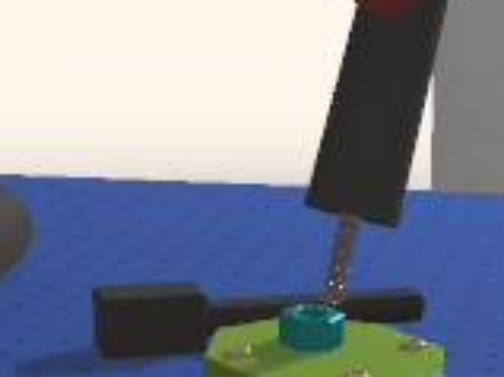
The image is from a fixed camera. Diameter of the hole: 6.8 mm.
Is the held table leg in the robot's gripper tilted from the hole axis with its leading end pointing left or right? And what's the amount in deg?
Left, 9°
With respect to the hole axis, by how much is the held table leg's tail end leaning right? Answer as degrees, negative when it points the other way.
9
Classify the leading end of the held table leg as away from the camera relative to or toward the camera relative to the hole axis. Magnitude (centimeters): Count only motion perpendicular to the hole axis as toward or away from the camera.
Can't tell exactly from this view: probably between 1.20 cm toward and 0.00 cm. A closer look or another angle would help.
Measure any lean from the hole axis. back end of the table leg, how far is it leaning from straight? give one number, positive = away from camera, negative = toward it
+16°
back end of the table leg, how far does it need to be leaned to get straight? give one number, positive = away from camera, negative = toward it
-16°
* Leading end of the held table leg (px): (330, 302)
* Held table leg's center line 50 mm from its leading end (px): (380, 95)
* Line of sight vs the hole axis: 74°
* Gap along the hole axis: 0.34 cm
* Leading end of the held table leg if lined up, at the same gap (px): (313, 298)
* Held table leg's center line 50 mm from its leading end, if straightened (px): (346, 90)
